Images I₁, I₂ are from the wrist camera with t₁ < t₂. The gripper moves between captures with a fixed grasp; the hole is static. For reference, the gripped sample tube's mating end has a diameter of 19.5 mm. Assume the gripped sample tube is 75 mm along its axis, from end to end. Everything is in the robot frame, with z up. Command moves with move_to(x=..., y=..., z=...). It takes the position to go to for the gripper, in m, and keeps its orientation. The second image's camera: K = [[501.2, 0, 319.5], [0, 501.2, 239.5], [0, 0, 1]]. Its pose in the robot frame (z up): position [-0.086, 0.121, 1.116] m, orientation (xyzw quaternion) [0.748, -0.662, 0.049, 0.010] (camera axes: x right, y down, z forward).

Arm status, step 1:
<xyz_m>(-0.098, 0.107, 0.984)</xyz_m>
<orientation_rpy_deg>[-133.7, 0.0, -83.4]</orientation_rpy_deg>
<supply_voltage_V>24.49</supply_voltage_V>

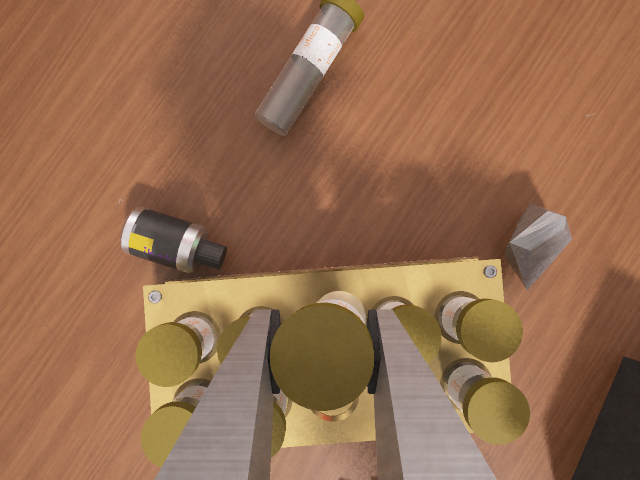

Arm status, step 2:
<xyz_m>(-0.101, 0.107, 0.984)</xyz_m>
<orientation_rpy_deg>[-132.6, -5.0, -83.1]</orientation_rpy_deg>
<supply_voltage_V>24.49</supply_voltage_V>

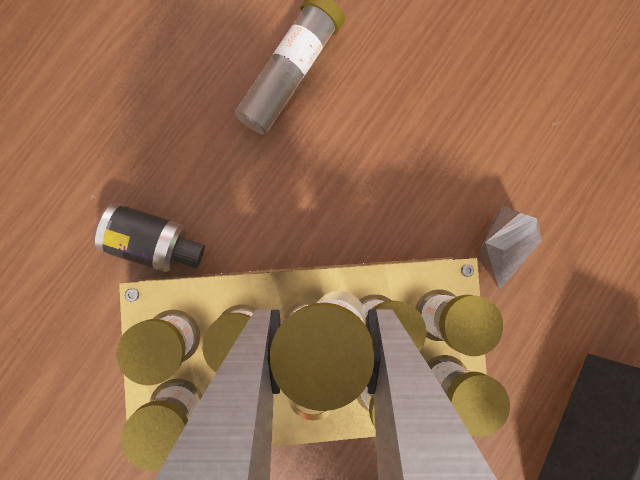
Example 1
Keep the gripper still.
move_to(x=-0.101, y=0.107, z=0.984)
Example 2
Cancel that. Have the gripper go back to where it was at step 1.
move_to(x=-0.098, y=0.107, z=0.984)
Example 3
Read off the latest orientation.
[-132.6, -5.0, -83.1]
